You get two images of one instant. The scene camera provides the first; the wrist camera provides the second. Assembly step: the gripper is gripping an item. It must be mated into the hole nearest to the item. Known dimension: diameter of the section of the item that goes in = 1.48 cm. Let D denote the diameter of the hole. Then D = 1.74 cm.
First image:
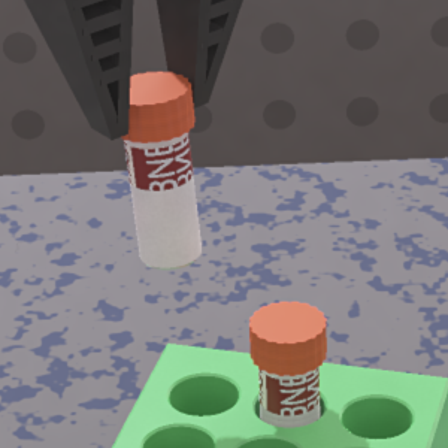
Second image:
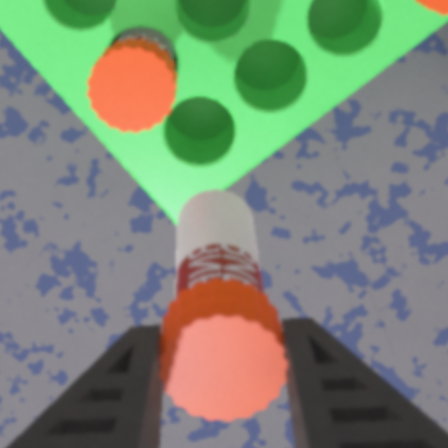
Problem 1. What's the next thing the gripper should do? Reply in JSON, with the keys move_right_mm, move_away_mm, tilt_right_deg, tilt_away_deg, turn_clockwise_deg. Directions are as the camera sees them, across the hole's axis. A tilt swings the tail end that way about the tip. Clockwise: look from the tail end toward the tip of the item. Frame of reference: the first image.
{"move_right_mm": 5.9, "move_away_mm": -3.0, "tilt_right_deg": 3, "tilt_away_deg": -3, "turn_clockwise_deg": 0}
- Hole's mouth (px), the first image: (204, 394)
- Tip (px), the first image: (171, 256)
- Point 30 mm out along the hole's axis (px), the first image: (198, 291)
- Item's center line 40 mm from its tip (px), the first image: (151, 101)
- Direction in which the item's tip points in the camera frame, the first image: [0.07, 0.85, 0.51]
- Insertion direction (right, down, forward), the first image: [0.01, 0.83, 0.55]
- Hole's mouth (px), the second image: (199, 131)
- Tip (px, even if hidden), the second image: (215, 220)
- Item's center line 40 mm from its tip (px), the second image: (222, 354)
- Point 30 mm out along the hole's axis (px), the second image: (198, 177)
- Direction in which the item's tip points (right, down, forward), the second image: [0.00, -0.33, 0.94]
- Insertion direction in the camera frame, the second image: [0.02, -0.26, 0.96]
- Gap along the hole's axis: 38.5 mm
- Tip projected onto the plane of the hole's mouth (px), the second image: (213, 153)
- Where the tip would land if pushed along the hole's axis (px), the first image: (179, 388)
